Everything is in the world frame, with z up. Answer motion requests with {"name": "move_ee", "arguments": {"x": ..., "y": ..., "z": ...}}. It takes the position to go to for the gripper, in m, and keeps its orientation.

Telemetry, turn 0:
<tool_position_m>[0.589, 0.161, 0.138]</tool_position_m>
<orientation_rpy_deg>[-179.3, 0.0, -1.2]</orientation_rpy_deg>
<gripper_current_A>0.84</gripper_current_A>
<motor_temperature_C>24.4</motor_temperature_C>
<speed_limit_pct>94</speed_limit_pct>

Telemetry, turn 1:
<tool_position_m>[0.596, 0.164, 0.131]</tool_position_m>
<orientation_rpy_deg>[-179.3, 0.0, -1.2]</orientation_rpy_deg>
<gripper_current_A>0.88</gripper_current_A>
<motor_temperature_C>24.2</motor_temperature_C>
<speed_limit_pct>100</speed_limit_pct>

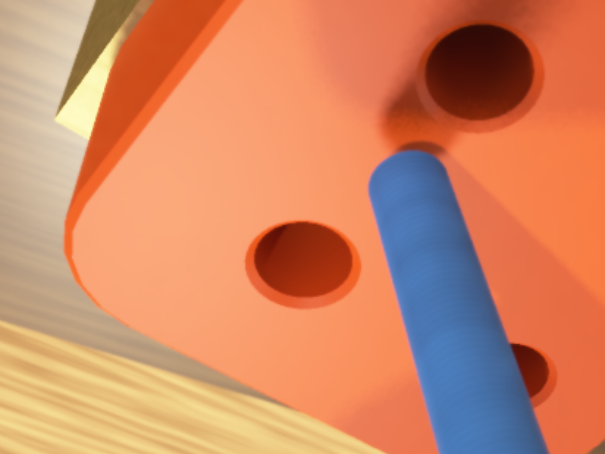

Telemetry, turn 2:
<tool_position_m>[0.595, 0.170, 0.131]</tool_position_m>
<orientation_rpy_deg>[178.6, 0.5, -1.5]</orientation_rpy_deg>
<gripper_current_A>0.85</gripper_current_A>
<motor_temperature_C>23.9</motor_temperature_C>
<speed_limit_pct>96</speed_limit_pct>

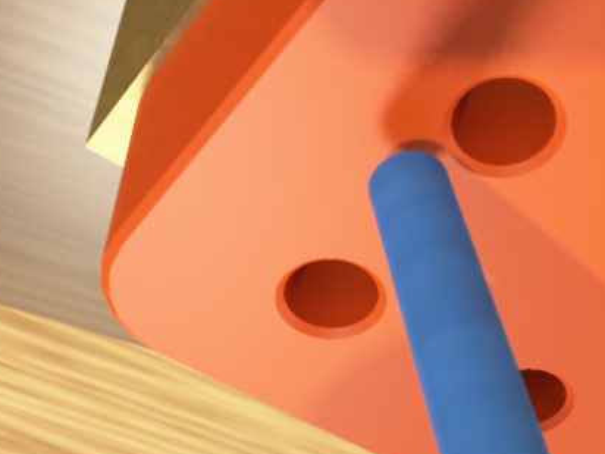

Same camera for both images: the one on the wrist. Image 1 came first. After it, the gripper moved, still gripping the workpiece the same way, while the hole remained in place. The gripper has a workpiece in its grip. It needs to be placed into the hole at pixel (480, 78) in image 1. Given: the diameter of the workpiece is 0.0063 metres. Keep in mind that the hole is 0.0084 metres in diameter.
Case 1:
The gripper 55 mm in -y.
{"name": "move_ee", "arguments": {"x": 0.595, "y": 0.115, "z": 0.131}}
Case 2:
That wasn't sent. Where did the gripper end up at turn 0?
[0.589, 0.161, 0.138]
